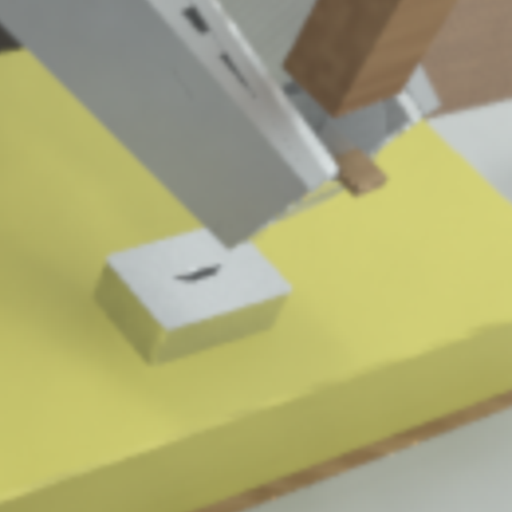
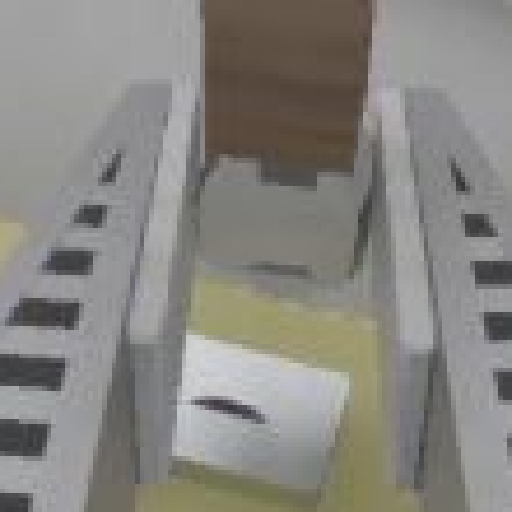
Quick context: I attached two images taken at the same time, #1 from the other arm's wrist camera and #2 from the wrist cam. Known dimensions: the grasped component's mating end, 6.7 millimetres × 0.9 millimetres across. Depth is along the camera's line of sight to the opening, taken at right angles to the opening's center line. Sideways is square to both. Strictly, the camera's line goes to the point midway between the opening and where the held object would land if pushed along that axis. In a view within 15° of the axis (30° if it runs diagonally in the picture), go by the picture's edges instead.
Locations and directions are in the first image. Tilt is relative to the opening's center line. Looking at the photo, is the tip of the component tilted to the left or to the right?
To the left.

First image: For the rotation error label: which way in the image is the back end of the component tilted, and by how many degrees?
Right, 3.6°

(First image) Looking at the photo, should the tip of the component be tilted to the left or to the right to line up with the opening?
To the right.

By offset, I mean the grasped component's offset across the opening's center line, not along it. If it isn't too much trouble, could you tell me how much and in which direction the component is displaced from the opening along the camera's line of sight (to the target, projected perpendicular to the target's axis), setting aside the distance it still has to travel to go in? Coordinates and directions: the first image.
7.0 mm toward the camera

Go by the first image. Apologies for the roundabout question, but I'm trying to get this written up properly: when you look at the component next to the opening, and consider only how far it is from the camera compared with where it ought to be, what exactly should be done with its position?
Move it farther from the camera

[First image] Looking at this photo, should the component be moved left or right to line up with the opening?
It should be moved left.

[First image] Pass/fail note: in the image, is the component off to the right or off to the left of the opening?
Off to the right

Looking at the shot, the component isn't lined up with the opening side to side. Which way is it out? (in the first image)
Right

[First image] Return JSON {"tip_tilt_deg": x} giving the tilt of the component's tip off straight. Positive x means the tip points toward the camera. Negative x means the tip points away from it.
{"tip_tilt_deg": -1.8}

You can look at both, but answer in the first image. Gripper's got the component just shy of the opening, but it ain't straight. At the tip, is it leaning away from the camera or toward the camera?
Away
